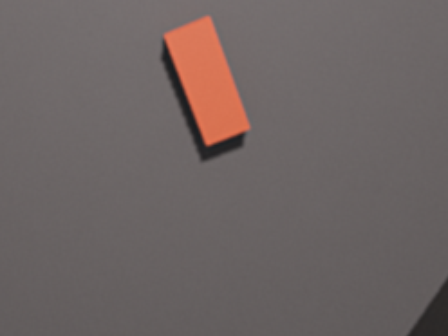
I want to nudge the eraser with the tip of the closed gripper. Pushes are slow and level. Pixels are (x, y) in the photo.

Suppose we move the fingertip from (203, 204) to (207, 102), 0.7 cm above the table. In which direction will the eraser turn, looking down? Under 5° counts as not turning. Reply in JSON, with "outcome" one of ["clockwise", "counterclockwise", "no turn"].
{"outcome": "no turn"}
